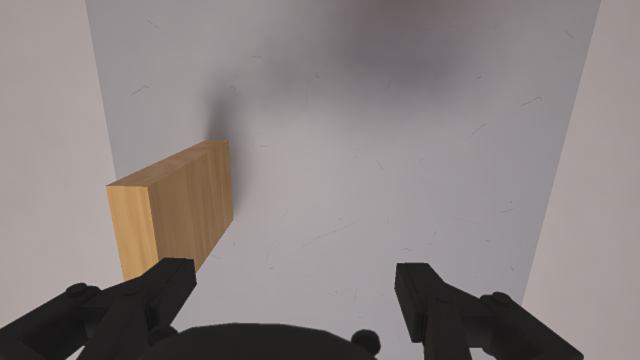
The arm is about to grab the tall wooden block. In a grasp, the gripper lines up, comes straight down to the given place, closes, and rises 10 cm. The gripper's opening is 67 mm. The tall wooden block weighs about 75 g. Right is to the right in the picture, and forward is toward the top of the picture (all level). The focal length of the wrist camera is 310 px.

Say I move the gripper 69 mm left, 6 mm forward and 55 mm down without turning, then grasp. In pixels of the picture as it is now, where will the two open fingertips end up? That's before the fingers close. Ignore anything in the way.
(102, 197) and (234, 199)

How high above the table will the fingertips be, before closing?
86 mm

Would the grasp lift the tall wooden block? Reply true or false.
true

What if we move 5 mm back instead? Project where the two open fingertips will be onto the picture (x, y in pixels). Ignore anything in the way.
(197, 283) and (394, 287)

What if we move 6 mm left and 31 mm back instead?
(188, 345) and (371, 349)

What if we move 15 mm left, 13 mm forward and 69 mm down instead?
(216, 176) and (340, 177)
